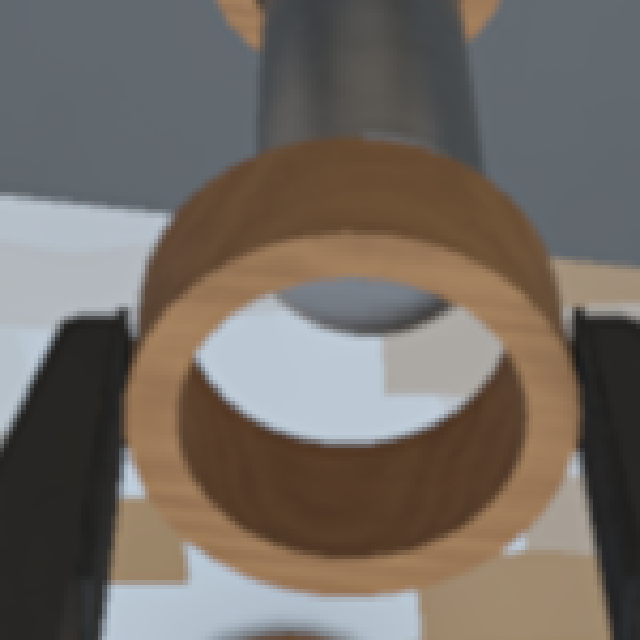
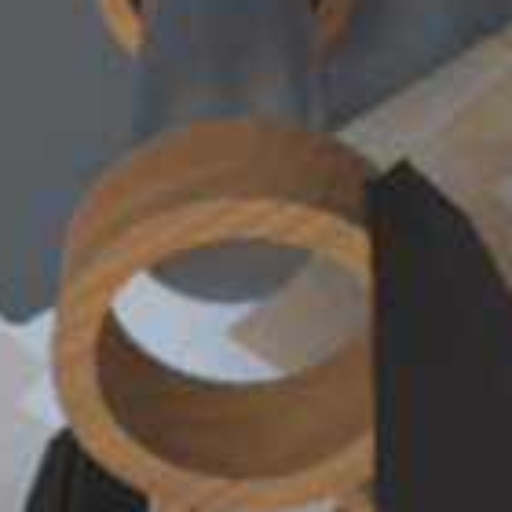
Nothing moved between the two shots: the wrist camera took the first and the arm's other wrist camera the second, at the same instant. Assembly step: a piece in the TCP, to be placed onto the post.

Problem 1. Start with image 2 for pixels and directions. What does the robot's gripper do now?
It's lined up and straight, so push it straight on.
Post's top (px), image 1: [372, 249]
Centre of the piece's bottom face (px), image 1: [349, 312]
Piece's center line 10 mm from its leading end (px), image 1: [351, 411]
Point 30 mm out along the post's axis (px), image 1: [387, 562]
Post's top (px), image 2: [226, 230]
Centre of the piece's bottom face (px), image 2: [243, 269]
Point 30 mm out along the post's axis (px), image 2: [228, 497]
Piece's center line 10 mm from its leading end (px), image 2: [245, 353]
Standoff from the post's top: 7.1 mm
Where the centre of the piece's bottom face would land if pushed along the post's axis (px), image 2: [242, 216]
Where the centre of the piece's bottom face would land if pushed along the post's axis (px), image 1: [347, 250]

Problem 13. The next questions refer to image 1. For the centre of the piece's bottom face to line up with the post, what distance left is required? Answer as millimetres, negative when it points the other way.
-2.1

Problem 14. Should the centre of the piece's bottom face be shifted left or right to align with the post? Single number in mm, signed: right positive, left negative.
2.1
